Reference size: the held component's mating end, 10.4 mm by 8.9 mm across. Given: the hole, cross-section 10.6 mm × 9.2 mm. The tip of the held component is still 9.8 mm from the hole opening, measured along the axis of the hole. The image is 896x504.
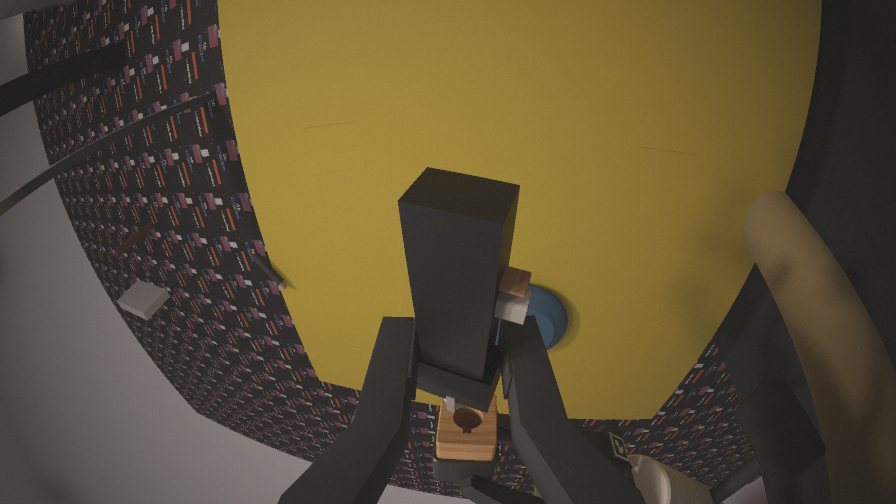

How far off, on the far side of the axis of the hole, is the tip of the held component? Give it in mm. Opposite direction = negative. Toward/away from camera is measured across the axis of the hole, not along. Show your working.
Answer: Tip at [458, 394], hole at [468, 417]
Gap along the axis ≈ 9.8 mm
Pushed straight in, it lands at [457, 414]
Its miss has a component of 2.7 px to the far side
Scale that way ≈ 2.57 px/mm
Offset = 2.7 / 2.57 = 1.1 mm
So: +1.1

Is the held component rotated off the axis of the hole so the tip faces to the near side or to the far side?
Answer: Far side

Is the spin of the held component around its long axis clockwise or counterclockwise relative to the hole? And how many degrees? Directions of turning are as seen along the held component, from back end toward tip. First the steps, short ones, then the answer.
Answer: Across its tip, its midline runs from [444, 389] to [472, 399]
Matched to the hole, that would run from [443, 393] to [473, 395]
So it's rolled about 17° clockwise
So: Clockwise, 17°

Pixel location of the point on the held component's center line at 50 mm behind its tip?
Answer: [460, 279]

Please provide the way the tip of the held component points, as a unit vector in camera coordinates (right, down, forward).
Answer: [0.02, 0.72, 0.69]

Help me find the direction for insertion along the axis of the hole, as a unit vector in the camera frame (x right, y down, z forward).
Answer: [0.00, 0.89, 0.45]

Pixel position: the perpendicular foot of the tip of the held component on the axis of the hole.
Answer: [469, 397]
